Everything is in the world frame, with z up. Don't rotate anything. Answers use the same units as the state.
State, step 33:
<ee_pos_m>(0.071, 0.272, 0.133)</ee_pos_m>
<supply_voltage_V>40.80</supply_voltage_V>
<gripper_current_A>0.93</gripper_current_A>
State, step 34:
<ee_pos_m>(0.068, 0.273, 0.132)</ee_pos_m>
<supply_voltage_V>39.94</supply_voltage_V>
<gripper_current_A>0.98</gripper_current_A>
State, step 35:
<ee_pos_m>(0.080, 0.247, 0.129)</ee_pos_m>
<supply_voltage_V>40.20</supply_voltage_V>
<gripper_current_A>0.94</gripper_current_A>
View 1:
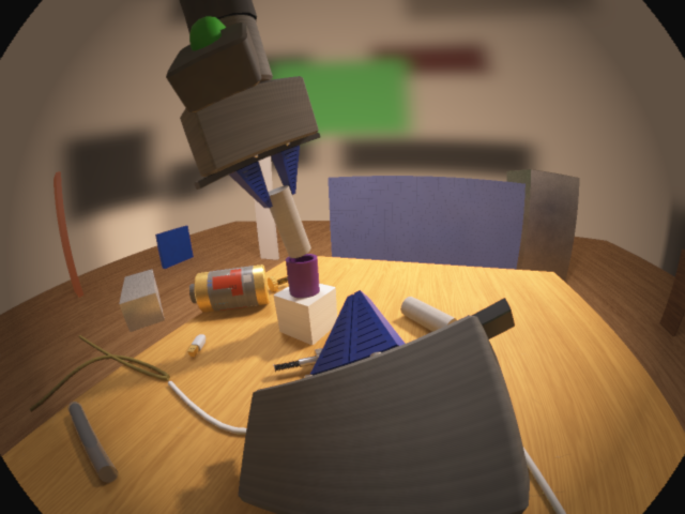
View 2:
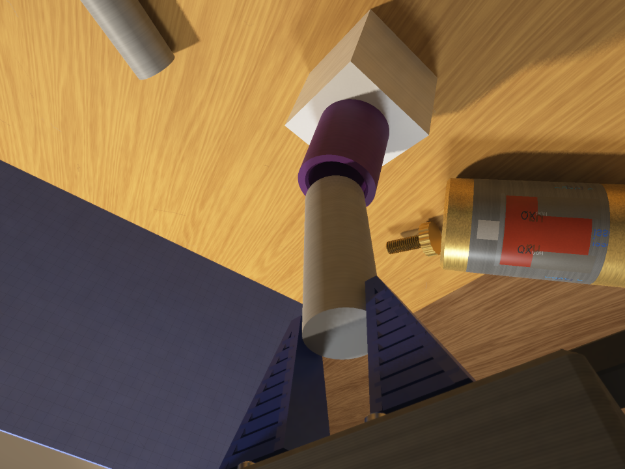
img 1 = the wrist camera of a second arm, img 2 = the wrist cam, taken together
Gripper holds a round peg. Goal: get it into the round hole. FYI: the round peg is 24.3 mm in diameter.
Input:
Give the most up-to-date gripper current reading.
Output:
0.94 A
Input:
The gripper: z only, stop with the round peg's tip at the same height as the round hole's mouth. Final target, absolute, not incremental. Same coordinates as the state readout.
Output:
(0.080, 0.247, 0.122)
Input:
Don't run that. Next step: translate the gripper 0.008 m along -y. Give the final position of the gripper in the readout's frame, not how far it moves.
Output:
(0.080, 0.239, 0.129)
